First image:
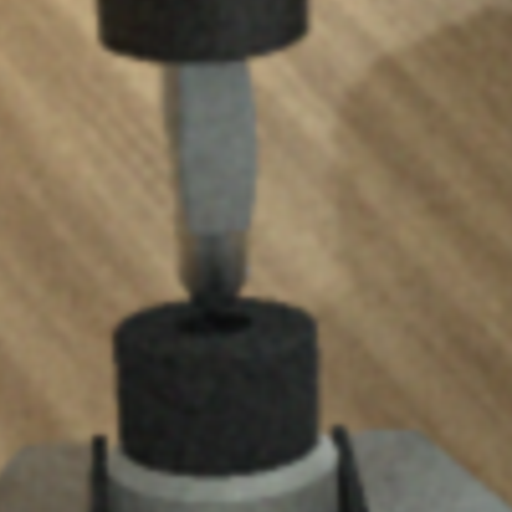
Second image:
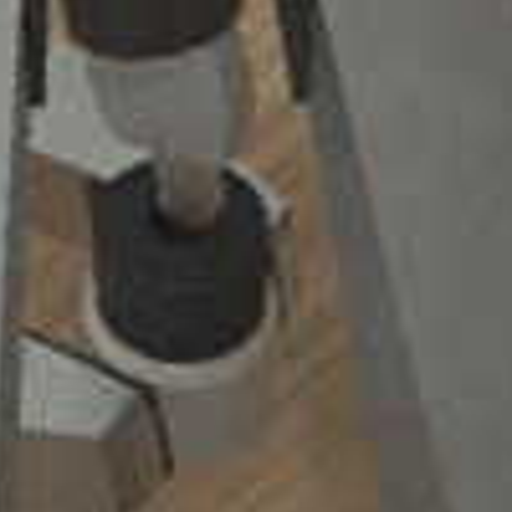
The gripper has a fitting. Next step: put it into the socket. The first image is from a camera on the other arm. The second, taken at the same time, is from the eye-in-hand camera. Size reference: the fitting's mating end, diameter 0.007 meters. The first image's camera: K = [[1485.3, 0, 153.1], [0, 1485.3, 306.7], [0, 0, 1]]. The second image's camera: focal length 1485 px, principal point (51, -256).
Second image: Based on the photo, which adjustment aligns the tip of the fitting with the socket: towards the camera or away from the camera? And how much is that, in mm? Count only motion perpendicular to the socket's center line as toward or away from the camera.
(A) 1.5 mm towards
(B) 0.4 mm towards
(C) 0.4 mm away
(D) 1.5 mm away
D
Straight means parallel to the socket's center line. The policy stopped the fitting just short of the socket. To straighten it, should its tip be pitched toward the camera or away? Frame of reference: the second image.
Its tip should be pitched away from the camera.
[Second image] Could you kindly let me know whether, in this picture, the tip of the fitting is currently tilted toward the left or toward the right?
The tip is tilted toward the right.
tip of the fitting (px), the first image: (214, 303)
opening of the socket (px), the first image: (214, 324)
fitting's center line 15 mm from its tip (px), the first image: (208, 160)
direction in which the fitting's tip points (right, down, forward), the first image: [0.06, 0.89, 0.46]
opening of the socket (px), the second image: (179, 217)
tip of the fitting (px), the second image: (197, 219)
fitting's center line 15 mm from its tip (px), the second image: (174, 106)
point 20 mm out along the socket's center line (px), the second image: (178, 78)
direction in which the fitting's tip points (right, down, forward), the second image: [0.20, 0.91, 0.36]
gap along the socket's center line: 1.3 mm
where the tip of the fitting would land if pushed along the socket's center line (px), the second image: (197, 228)
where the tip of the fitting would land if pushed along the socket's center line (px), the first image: (215, 316)
